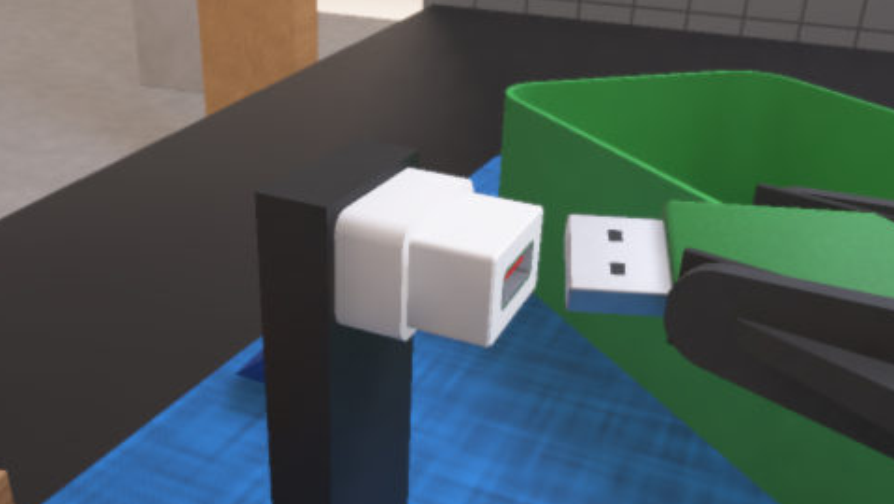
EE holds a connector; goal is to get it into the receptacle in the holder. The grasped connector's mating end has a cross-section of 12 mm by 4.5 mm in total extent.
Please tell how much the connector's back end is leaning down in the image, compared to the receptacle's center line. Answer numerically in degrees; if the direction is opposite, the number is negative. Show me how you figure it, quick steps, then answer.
Tip at [566, 261]
30 mm back along its center line: [812, 276]
If it were straight, that would be at [825, 317]
The difference has a component of 40.0 px up in the image
At about 8.57 px/mm, that's 40.0 / 8.57 = 4.7 mm
Its back end leans asin(4.7 / 30) = 9° that way, so its tip points down in the image
So: -9

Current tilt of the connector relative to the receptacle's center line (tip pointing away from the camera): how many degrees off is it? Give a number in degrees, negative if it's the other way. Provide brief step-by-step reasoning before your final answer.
If it were straight, the connector would be seen about 78° from end-on
It's seen about 95° from end-on
Its back end leans 95 - 78 = 17° away from the camera, so its tip points towards the camera
So: -17

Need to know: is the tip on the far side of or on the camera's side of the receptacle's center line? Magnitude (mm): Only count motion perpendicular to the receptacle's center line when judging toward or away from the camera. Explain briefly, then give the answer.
Tip at [566, 261], receptacle at [517, 274]
Gap along the axis ≈ 11.7 mm
Pushed straight in, it lands at [477, 242]
Its miss has a component of 45.8 px towards the camera
Scale that way ≈ 2.05 px/mm
Offset = 45.8 / 2.05 = 22.3 mm
So: camera's side, 22.3 mm

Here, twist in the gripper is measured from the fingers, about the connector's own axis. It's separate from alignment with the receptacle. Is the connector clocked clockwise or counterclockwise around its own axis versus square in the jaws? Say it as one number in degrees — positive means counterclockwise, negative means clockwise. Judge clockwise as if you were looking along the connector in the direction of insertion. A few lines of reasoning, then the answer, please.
Across its tip, its midline runs from [566, 225] to [567, 300]
Square in the fingers, that would run from [564, 241] to [569, 283]
So it's rolled about 24° counterclockwise
So: 24

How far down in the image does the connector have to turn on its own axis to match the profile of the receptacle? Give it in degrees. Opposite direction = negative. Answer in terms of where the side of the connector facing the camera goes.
-24

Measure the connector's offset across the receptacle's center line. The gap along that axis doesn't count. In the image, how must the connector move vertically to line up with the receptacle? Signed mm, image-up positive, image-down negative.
-3.1 mm
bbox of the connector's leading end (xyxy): [564, 213, 569, 311]
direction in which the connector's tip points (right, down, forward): [-1.00, -0.06, -0.01]
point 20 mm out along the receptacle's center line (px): [648, 303]
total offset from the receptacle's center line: 22.6 mm
